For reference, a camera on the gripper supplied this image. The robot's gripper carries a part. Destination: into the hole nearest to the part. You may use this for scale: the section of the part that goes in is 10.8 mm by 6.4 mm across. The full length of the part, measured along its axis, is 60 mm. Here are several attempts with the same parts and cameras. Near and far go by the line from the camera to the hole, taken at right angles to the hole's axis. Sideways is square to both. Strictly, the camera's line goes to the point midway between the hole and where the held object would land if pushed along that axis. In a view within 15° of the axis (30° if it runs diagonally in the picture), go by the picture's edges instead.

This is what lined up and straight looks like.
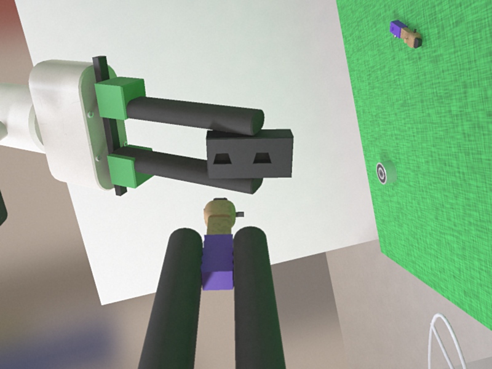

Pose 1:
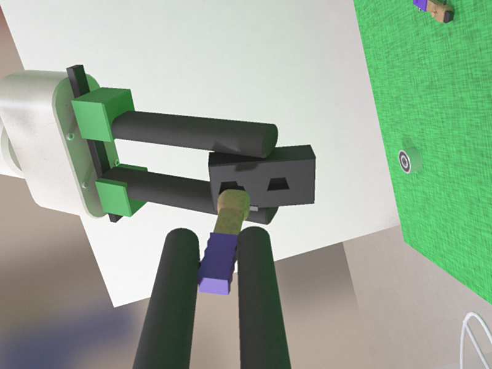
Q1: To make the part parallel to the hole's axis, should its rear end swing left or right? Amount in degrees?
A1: Right, 11°

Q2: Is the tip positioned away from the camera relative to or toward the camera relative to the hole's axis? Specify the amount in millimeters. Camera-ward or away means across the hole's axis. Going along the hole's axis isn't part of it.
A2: Toward, 4 mm

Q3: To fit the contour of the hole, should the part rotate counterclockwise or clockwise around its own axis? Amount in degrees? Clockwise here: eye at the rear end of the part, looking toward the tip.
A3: Counterclockwise, 4°

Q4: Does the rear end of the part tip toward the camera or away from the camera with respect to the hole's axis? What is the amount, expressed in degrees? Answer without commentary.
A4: Away, 7°

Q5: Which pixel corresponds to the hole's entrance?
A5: (229, 187)

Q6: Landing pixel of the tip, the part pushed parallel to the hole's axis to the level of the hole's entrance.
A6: (237, 180)

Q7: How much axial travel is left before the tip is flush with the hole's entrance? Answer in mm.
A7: 8 mm

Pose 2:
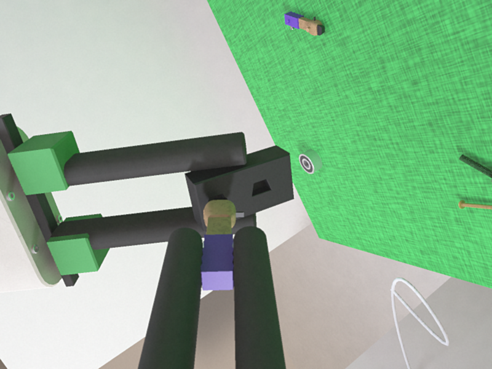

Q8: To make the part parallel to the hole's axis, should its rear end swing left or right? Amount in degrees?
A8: Right, 20°

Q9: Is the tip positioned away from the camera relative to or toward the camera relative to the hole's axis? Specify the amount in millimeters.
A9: 0 mm

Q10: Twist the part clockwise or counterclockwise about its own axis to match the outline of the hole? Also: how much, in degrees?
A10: Counterclockwise, 8°

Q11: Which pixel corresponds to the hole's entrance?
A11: (216, 202)

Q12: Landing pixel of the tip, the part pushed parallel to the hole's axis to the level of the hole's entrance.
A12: (219, 200)

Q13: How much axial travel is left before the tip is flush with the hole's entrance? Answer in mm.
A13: 2 mm
